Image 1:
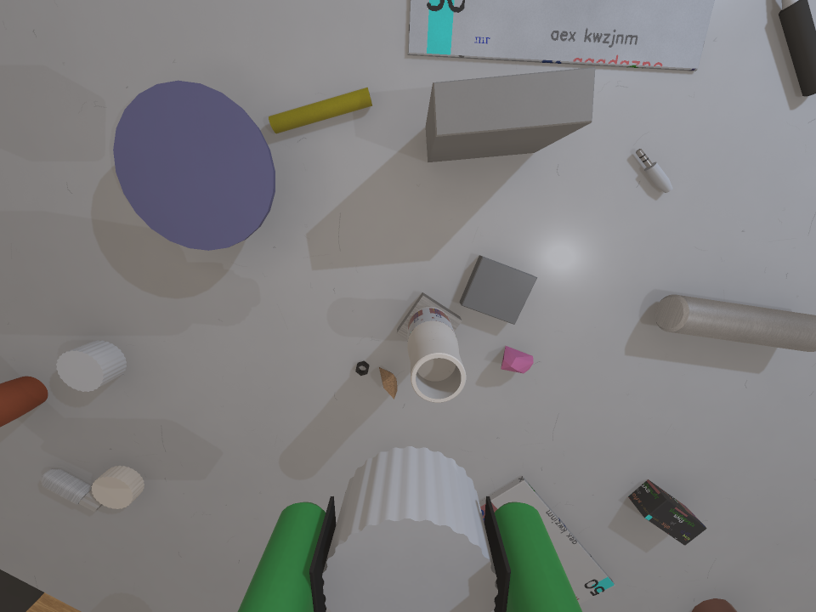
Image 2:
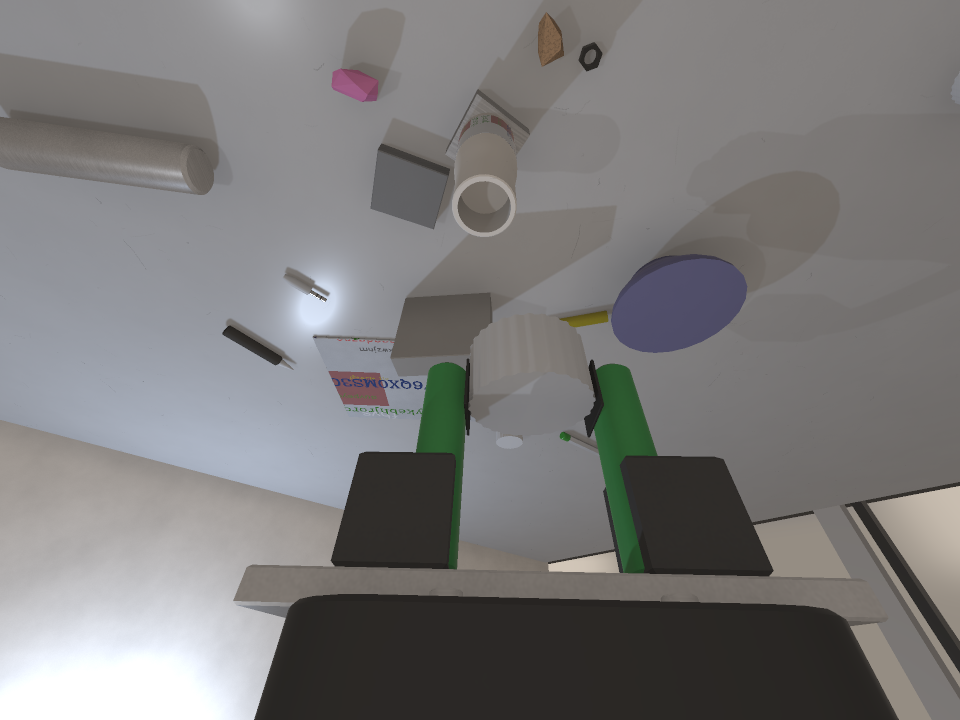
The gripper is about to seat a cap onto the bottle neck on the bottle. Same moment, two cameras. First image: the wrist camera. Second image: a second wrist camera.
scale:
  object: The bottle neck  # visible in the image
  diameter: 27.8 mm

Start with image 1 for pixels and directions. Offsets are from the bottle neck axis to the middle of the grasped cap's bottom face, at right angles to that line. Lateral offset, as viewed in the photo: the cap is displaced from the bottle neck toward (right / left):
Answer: Left
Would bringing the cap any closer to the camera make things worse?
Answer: Yes
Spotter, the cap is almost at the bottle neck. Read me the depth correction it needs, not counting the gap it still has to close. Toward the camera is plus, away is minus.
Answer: -8.9 mm
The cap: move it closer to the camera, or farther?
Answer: Farther
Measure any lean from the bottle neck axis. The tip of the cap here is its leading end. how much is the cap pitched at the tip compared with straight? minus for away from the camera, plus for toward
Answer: -3°
